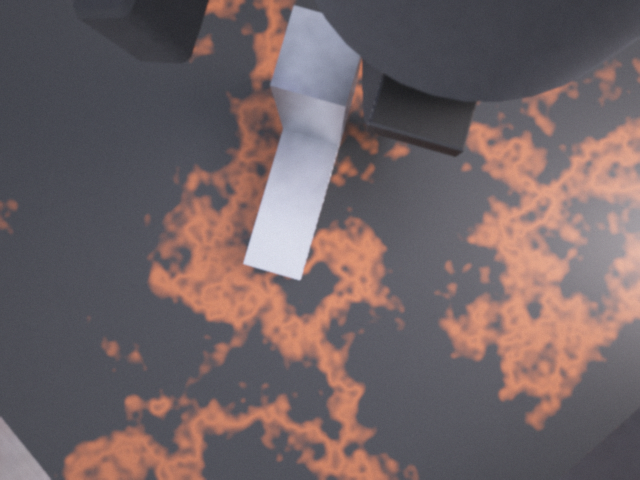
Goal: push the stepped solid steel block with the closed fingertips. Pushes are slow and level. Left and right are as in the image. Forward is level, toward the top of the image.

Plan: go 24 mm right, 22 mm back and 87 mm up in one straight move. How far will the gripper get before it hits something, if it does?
All the way
